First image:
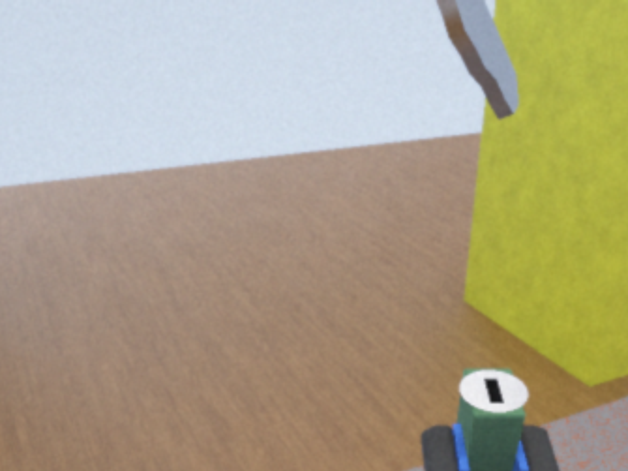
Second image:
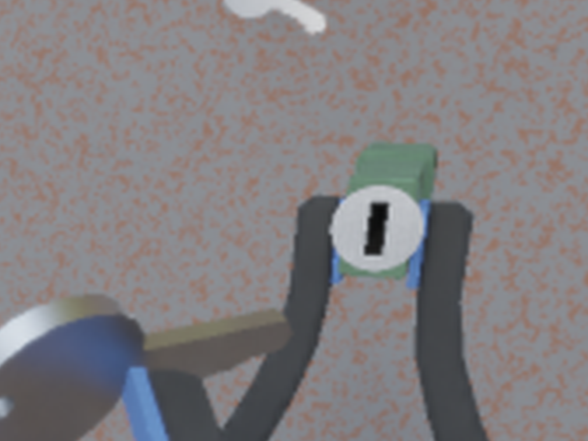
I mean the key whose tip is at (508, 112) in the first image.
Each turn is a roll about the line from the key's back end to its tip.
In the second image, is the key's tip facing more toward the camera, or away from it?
away
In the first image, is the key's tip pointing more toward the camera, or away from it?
away
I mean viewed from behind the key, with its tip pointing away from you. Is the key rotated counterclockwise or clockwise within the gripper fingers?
clockwise
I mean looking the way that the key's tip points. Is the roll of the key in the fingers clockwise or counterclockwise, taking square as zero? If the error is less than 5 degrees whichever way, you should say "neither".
clockwise
